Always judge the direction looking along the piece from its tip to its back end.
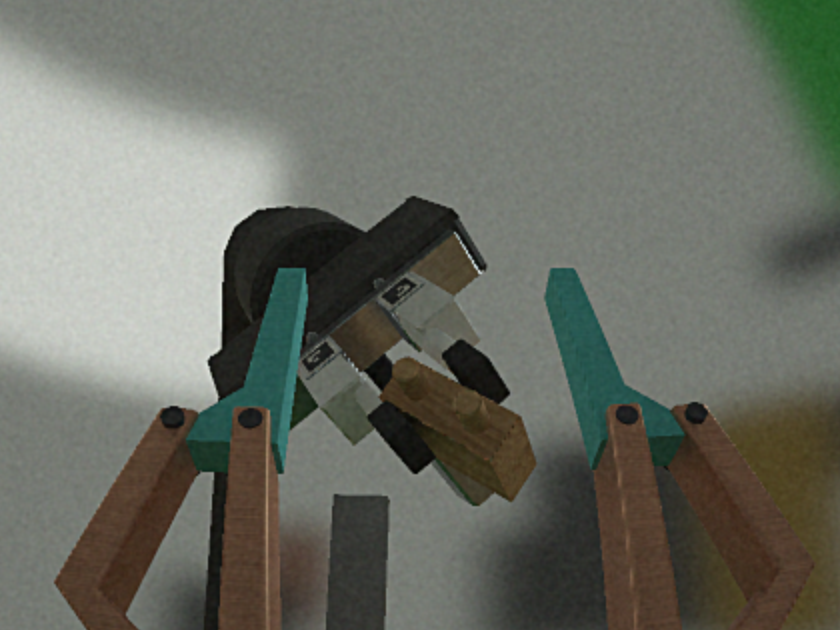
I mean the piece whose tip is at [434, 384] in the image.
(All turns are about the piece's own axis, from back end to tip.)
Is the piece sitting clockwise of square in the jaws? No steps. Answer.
No
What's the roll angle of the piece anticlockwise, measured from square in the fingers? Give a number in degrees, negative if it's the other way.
16.2
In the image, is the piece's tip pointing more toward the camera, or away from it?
Toward
